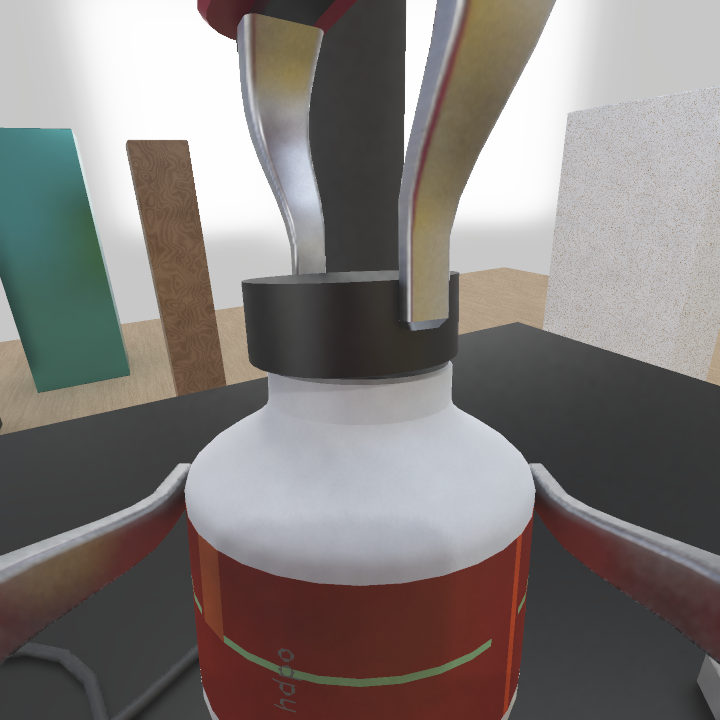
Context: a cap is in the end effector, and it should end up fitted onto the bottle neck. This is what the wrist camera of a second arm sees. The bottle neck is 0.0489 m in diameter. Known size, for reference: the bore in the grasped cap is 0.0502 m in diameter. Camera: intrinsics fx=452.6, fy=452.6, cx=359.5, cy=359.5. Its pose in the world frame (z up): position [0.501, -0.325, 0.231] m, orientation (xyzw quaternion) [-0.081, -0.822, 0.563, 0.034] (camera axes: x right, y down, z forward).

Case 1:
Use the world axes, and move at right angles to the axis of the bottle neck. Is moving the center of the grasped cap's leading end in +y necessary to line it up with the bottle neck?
No

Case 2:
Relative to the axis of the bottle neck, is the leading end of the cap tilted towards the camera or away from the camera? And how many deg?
Away, 1°

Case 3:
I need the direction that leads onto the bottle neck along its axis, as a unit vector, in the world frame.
[0.06, 0.15, -0.99]

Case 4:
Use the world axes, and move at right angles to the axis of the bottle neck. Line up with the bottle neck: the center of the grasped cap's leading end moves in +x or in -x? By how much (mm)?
-x, 2.0 mm

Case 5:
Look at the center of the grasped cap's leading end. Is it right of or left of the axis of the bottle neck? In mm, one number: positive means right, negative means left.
-1.7

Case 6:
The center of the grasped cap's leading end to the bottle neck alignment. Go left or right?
Right

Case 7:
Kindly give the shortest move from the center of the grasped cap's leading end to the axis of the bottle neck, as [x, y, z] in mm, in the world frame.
[-2.0, -2.0, -0.4]

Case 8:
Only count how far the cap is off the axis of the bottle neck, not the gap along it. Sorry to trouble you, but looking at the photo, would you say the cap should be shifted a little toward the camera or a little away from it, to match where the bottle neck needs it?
away

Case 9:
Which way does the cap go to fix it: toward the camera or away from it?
Away from the camera, 2.3 mm.
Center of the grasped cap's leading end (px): [353, 351]
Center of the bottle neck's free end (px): [360, 357]
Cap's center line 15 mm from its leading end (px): [351, 293]
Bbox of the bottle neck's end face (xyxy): [271, 343, 448, 379]
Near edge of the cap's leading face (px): [352, 378]
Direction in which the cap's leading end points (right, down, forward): [0.04, 0.97, 0.23]
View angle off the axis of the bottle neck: 78°
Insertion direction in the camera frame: [0.00, 0.98, 0.21]
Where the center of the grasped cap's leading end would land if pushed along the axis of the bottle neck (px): [353, 359]
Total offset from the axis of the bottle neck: 2.9 mm
